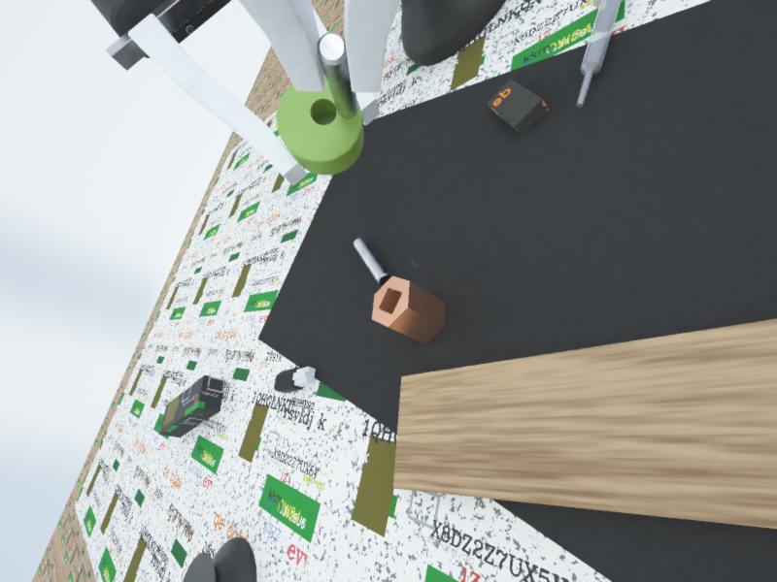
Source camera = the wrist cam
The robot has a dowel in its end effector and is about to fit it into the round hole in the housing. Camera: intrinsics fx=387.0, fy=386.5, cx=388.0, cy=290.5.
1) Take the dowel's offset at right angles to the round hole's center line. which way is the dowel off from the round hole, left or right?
right

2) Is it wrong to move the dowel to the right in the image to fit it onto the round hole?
Yes

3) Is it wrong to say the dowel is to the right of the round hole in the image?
No

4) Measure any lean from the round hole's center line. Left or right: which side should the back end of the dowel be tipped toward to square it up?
Right

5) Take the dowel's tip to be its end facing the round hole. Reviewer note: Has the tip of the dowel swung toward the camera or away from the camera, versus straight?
The tip has swung 6° away from the camera.

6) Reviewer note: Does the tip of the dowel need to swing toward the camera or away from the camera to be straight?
The tip needs to swing 6° toward the camera.
